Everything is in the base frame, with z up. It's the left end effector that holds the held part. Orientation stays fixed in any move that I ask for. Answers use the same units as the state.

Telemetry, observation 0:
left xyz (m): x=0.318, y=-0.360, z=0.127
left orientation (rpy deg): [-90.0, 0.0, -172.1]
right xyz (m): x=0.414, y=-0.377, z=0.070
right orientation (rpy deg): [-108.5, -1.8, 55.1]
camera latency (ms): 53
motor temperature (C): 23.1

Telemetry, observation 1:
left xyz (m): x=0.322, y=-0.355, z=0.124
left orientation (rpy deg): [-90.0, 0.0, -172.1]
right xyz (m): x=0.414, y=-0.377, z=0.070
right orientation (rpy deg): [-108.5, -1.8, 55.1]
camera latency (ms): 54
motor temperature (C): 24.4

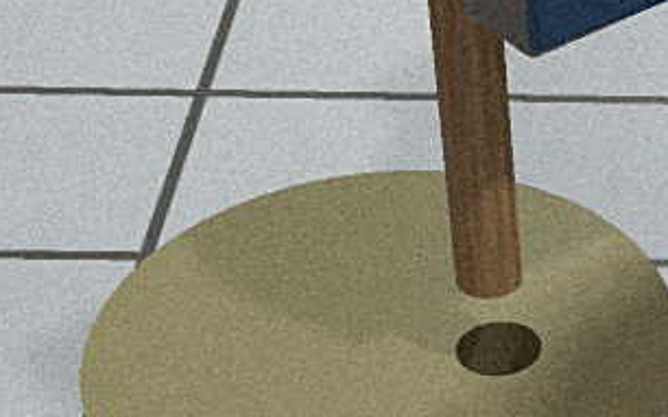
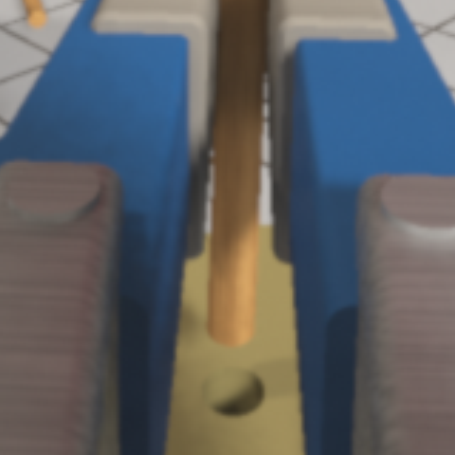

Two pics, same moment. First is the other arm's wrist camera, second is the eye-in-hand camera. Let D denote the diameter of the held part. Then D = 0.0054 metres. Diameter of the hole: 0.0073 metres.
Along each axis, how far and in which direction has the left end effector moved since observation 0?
x=0.004, y=0.005, z=-0.003

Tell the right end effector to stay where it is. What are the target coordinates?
x=0.414, y=-0.377, z=0.070
